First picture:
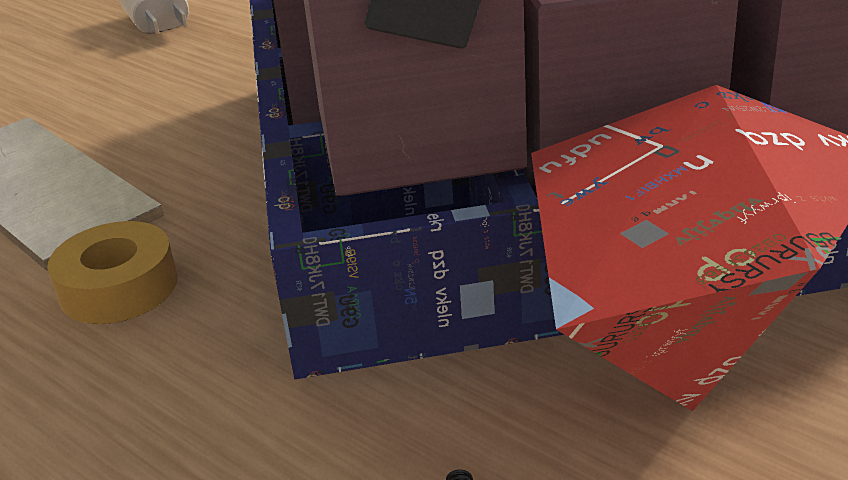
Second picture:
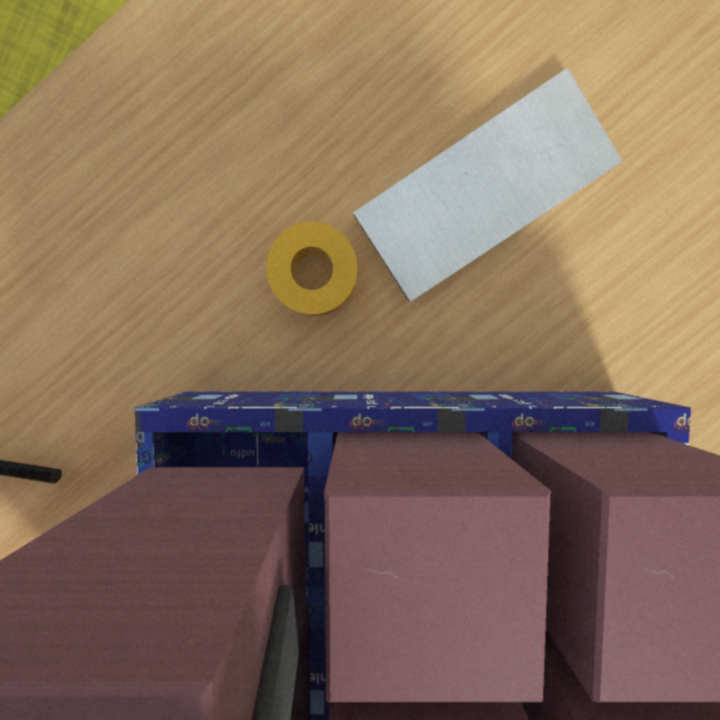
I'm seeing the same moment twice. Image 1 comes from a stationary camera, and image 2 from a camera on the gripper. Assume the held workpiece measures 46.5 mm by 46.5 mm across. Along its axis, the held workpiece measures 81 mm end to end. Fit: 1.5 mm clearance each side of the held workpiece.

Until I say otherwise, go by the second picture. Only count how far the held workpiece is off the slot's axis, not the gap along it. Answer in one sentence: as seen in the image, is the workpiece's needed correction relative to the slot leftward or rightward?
Its needed correction is leftward.
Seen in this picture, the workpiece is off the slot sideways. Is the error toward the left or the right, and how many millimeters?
Toward the right, 1.1 mm
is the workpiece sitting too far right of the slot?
yes
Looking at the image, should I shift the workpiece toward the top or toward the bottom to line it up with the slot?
Shift it toward the top of the image.
